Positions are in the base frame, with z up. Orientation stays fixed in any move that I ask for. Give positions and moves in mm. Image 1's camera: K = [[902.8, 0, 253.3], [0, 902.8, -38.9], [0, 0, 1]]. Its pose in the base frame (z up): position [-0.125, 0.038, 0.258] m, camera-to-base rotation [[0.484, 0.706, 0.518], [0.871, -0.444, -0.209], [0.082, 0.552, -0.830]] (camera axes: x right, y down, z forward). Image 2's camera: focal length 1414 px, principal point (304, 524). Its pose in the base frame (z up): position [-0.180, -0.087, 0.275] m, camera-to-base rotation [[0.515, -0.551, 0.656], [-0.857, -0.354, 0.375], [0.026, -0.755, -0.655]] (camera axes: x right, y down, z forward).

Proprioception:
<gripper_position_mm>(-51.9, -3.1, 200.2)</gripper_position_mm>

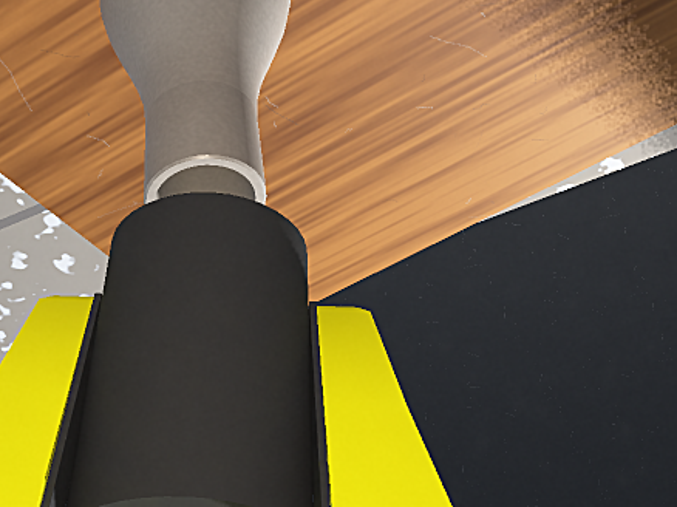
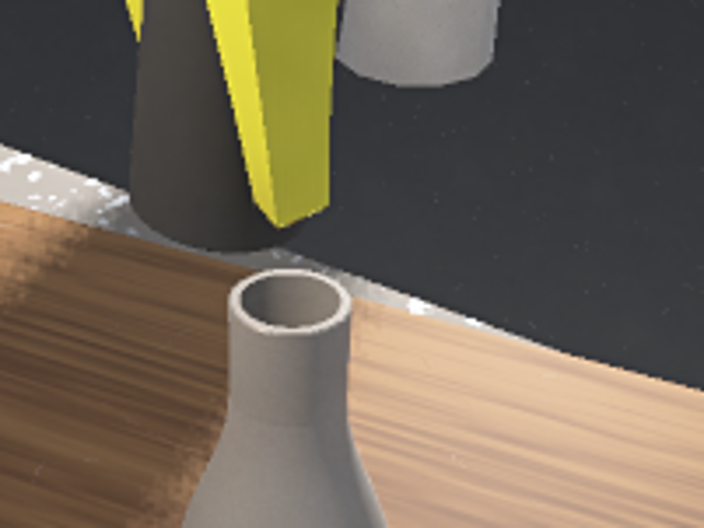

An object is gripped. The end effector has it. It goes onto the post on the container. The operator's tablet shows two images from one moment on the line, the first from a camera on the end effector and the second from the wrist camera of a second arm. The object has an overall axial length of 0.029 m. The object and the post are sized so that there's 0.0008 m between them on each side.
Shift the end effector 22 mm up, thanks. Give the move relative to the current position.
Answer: (0.0, 0.0, 22.0)
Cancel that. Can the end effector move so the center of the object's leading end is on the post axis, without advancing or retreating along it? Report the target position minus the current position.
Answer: (8.8, -5.0, 0.0)
